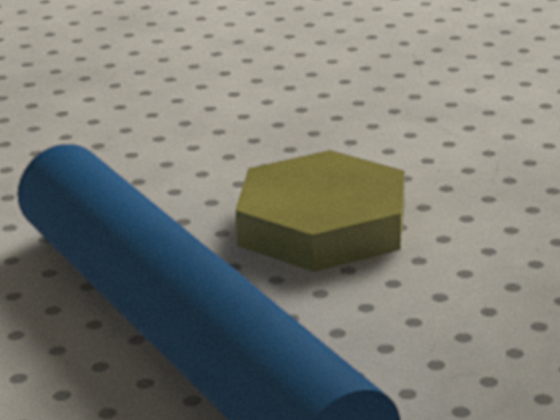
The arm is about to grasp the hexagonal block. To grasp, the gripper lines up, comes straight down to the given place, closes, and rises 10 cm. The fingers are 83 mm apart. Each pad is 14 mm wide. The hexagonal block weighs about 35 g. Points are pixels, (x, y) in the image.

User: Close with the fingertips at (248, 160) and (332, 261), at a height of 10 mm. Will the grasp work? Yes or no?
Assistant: Yes
